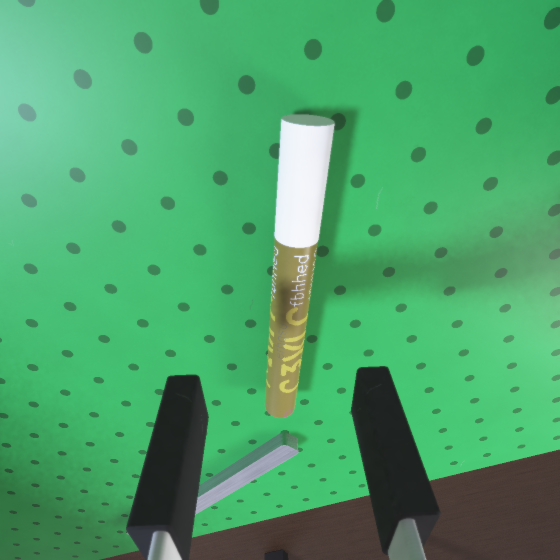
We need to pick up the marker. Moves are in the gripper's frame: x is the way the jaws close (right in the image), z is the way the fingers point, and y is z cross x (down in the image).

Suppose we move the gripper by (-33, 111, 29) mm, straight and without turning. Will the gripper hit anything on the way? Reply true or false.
false

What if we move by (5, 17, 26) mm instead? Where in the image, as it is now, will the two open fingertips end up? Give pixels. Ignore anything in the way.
(233, 369) and (349, 364)

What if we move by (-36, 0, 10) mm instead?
(98, 376) and (237, 369)

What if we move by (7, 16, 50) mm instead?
(240, 323) and (342, 319)

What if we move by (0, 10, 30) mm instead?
(220, 348) and (336, 343)

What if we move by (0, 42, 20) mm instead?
(225, 419) and (334, 414)

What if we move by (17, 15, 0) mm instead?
(261, 422) and (398, 416)
